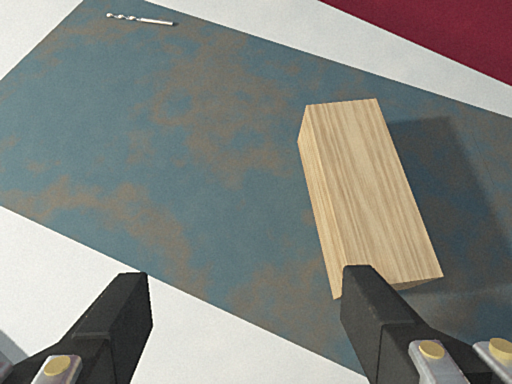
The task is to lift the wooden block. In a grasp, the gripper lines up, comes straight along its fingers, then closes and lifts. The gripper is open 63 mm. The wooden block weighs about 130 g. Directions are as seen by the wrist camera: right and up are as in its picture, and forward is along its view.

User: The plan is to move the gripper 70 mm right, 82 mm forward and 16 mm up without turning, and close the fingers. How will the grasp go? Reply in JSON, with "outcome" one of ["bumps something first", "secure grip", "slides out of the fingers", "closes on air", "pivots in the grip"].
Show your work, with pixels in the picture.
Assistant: Open fingertips: [317, 226] and [422, 223]
Their height above the table: 26 mm
Way in: clear.
The fingers overlap it by 28 mm from their tips.
Width at the pads: 49 mm
Once gripped, the pads press on it about 5° from head-on.
Weight: about 130 g
Center of mass: [355, 195]
The pads can hold that.
Answer: {"outcome": "secure grip"}

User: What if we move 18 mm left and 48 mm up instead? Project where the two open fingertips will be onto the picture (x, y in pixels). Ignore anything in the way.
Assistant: [96, 154] and [287, 150]

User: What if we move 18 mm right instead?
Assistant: [206, 300] and [395, 293]

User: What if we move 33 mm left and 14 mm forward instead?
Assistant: [75, 287] and [244, 281]

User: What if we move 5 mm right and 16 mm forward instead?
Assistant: [177, 286] and [342, 280]

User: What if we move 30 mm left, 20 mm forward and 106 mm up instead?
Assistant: [91, 11] and [253, 11]

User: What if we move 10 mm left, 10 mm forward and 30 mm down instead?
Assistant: [131, 376] and [305, 368]

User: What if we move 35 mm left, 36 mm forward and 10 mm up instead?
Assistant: [98, 249] and [241, 245]
